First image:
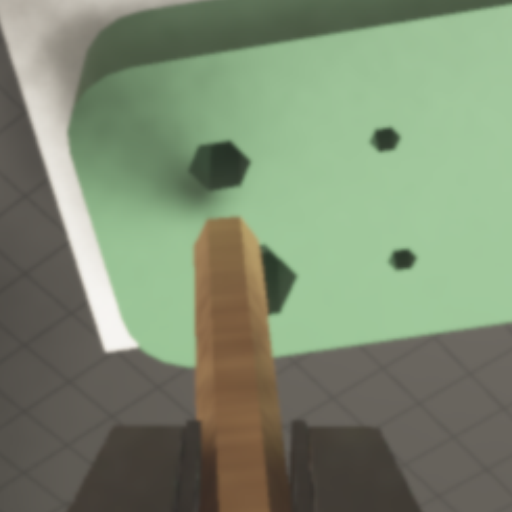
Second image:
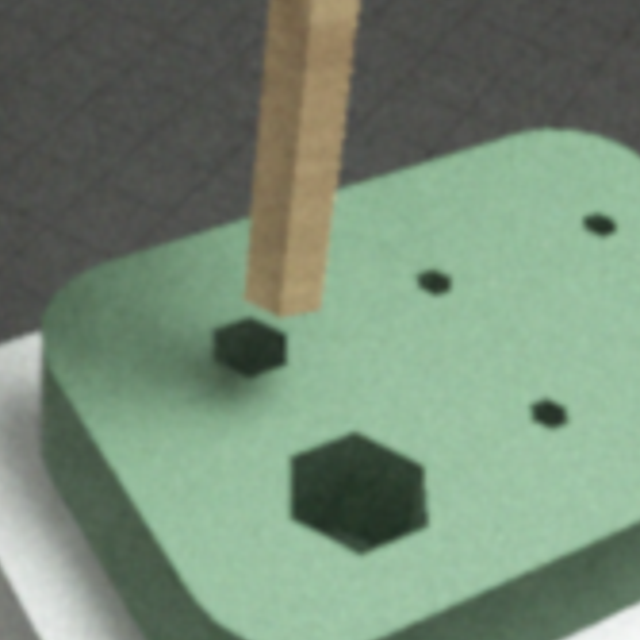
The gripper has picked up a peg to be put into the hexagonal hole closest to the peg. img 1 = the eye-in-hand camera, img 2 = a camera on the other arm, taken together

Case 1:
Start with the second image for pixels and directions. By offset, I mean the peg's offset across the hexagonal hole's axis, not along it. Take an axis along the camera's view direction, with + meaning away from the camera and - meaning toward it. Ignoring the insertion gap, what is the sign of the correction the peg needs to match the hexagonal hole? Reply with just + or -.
+
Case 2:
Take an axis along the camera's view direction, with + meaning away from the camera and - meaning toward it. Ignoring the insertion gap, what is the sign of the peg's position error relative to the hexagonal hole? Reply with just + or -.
-
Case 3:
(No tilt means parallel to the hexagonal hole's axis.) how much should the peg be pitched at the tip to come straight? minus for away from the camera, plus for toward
-9°
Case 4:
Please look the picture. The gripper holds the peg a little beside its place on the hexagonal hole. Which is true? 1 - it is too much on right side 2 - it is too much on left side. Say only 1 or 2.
1
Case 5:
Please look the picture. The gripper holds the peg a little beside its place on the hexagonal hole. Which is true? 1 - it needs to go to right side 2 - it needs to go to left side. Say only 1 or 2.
2
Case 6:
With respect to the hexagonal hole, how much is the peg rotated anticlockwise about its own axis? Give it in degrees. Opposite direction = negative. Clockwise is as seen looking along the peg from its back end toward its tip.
-7
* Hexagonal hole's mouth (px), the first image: [219, 166]
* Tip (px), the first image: [225, 241]
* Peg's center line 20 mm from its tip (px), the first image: [232, 335]
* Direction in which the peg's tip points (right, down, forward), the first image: [-0.07, -0.35, 0.93]
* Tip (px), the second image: [284, 295]
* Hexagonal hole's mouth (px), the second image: [250, 346]
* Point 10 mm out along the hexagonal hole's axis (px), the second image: [260, 267]
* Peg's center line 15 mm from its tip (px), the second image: [299, 143]
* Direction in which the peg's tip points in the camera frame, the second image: [-0.08, 0.81, 0.58]
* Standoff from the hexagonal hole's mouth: 10 mm
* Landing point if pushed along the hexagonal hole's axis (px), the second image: [272, 375]
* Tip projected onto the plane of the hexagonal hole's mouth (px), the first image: [226, 192]
